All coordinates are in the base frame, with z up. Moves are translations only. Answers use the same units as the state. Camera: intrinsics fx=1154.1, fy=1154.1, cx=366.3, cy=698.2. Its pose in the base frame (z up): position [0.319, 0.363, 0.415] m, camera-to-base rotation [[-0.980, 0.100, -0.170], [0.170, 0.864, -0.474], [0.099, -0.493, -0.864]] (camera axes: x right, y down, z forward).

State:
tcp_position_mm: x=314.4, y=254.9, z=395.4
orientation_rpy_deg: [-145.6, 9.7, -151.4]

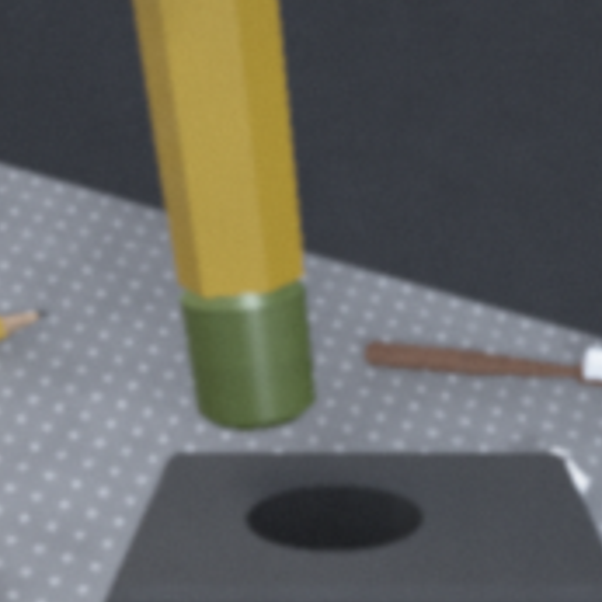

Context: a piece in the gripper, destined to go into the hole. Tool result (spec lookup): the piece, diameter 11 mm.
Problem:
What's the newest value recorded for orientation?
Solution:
[-145.6, 9.7, -151.4]
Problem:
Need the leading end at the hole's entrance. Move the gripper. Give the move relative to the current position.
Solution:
x=-5.4, y=11.8, z=-0.9
